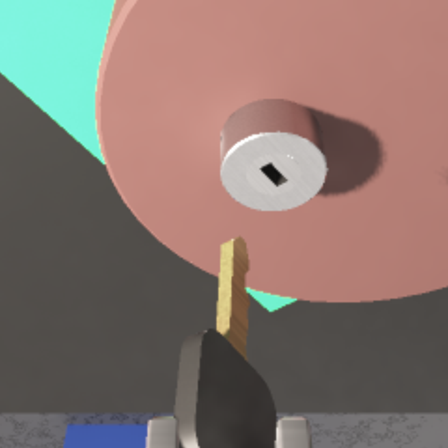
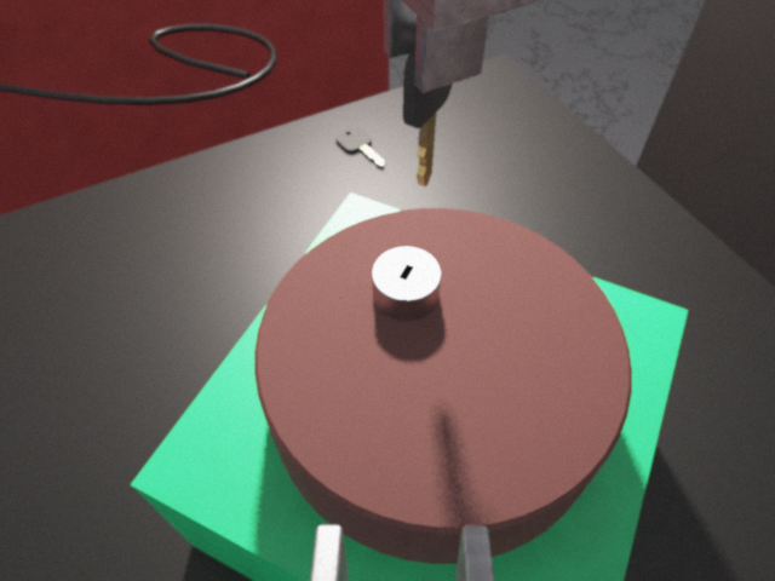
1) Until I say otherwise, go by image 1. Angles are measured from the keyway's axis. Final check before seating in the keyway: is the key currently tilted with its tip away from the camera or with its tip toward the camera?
It is tilted with its tip 2° away from the camera.

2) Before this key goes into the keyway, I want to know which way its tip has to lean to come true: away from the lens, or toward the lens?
Toward the lens

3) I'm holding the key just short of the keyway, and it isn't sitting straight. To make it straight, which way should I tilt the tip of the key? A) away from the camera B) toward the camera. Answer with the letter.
B

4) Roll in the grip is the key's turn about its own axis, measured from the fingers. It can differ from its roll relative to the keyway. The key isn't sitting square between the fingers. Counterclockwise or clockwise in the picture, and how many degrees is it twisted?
Counterclockwise, 31°

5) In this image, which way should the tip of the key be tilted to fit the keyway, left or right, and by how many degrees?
Left, 2 degrees

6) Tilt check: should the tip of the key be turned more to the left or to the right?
left

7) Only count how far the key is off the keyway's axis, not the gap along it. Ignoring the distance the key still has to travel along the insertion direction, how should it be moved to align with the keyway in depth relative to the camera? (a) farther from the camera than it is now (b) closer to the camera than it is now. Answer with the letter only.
a

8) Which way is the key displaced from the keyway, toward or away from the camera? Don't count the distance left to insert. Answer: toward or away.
toward

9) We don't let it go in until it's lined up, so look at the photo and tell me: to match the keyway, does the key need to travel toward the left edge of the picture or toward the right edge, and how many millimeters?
Toward the right edge, 8.1 mm

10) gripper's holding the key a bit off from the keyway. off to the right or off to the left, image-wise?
to the left

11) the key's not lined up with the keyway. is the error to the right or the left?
to the left
